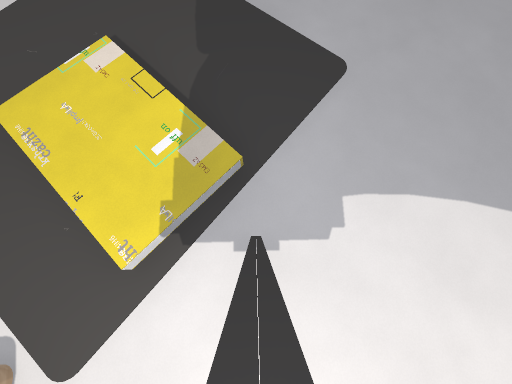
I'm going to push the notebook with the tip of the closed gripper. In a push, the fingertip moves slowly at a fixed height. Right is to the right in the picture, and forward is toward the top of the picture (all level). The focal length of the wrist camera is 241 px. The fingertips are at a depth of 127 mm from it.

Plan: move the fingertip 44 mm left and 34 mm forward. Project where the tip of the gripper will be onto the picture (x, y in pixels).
(178, 185)

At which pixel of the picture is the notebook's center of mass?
(117, 138)

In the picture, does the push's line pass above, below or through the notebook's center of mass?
Through it

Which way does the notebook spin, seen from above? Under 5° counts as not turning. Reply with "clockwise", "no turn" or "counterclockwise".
no turn
